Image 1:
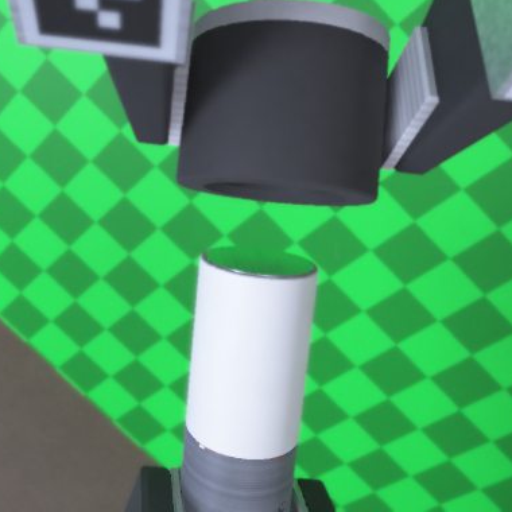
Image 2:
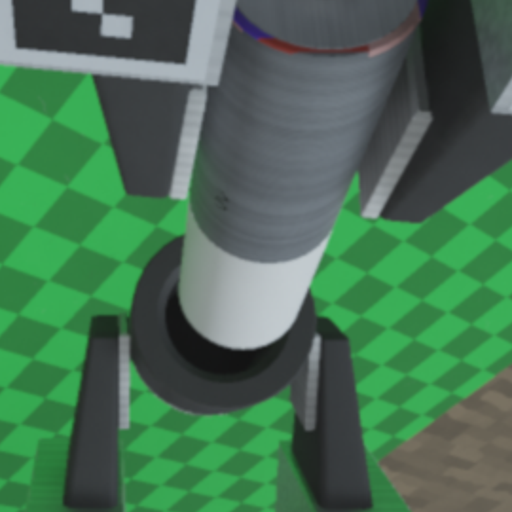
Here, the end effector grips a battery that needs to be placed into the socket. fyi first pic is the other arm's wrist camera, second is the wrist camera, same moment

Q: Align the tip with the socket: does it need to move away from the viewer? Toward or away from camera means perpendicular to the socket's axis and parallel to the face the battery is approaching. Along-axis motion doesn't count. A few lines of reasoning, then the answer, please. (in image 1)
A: Tip at (259, 259), socket at (273, 193)
Gap along the axis ≈ 10.3 mm
Pushed straight in, it lands at (265, 194)
Its miss has a component of 1.2 px away from the viewer
Scale that way ≈ 0.7 px/mm
Offset = 1.2 / 0.7 = 1.7 mm
Answer: no
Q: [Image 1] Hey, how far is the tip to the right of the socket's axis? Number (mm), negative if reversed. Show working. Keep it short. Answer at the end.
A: Tip at (259, 259), socket at (273, 193)
Gap along the axis ≈ 10.3 mm
Pushed straight in, it lands at (265, 194)
Its miss has a component of 8.1 px to the left
Scale that way ≈ 6.51 px/mm
Offset = 8.1 / 6.51 = 1.2 mm
Answer: -1.2
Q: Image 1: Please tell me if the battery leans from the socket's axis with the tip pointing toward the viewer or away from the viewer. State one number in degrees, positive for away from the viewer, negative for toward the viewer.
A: -15
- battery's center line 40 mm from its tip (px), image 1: (234, 493)
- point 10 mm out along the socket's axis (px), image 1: (267, 258)
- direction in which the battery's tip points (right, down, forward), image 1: [0.08, -0.99, -0.15]
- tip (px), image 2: (239, 293)
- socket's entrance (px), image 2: (223, 315)
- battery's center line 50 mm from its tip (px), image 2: (292, 84)
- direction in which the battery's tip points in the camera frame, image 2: [0.02, 0.47, 0.88]
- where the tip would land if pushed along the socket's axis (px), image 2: (229, 304)
